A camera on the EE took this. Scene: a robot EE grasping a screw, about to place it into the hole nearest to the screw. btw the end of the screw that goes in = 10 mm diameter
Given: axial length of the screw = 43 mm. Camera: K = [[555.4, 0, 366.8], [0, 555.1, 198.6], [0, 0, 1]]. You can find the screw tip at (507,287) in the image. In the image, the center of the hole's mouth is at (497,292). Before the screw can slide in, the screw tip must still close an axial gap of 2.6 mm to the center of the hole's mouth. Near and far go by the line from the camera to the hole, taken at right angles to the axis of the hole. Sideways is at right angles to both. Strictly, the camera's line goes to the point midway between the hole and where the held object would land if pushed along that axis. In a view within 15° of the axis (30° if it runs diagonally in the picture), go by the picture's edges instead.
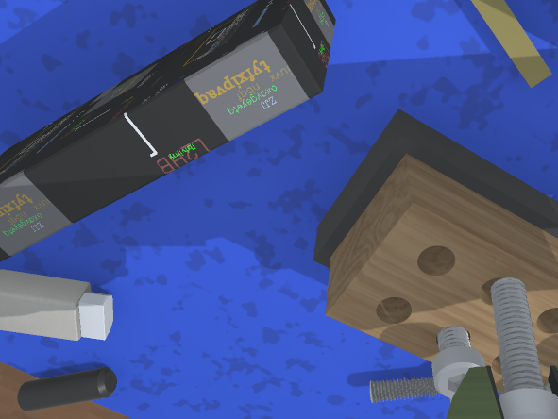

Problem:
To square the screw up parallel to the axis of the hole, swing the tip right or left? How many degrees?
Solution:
left, 7 degrees
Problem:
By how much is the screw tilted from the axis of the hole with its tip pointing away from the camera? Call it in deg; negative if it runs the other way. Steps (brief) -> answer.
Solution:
If it were straight, the screw would be seen about 43° from end-on
It's seen about 53° from end-on
Its rear end leans 53 - 43 = 10° away from the camera, so its tip points toward the camera
Final answer: -10
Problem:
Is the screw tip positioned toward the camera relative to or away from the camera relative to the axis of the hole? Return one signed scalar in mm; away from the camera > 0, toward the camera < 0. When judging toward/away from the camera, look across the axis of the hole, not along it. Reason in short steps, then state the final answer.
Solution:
Tip at (507,287), hole at (497,292)
Gap along the axis ≈ 2.6 mm
Pushed straight in, it lands at (505,281)
Its miss has a component of 7.8 px toward the camera
Scale that way ≈ 2.57 px/mm
Offset = 7.8 / 2.57 = 3.0 mm
Final answer: -3.0
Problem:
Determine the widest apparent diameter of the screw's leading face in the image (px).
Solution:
34 px
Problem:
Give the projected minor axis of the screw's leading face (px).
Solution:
20 px
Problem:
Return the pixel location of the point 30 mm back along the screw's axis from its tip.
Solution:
(523,383)
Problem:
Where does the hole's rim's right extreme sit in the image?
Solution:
(515,287)
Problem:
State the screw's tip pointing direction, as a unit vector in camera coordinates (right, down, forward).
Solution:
[0.06, -0.68, 0.73]
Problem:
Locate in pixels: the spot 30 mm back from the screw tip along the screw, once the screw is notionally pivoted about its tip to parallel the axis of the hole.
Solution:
(534,369)
